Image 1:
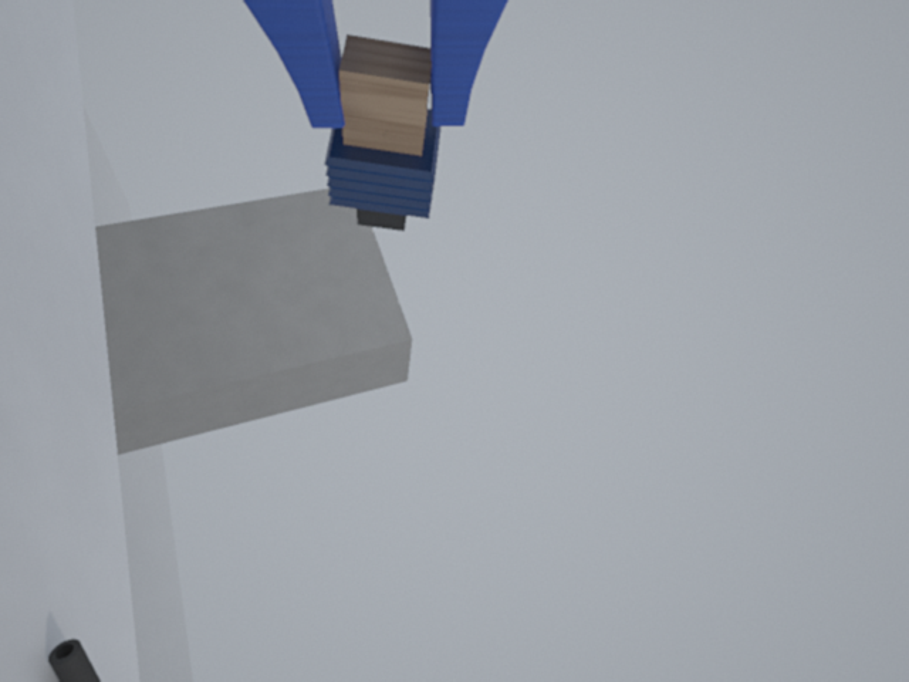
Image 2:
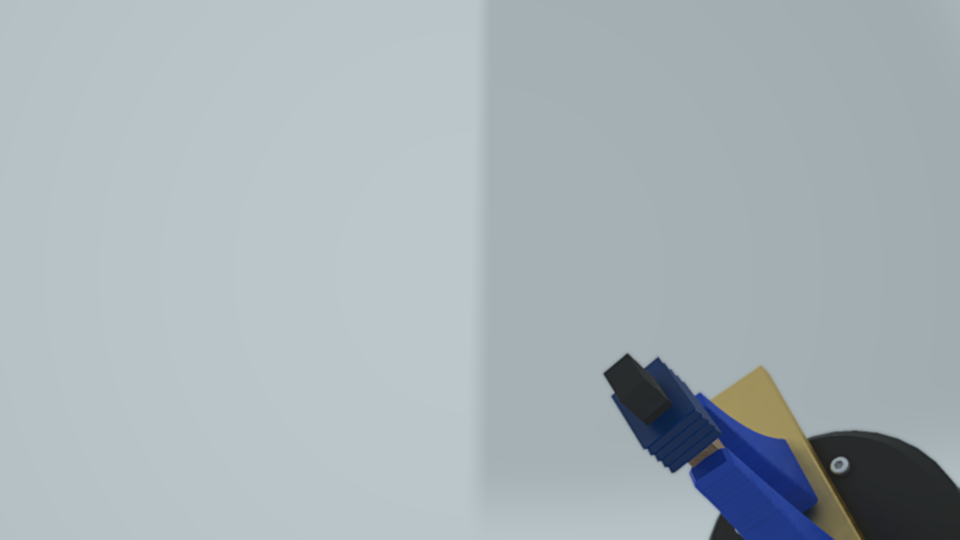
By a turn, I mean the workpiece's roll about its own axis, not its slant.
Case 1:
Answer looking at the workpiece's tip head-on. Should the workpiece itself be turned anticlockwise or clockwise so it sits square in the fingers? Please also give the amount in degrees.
Clockwise, 8°
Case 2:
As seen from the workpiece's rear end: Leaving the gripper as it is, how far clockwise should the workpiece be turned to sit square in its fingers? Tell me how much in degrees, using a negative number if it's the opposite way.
-8
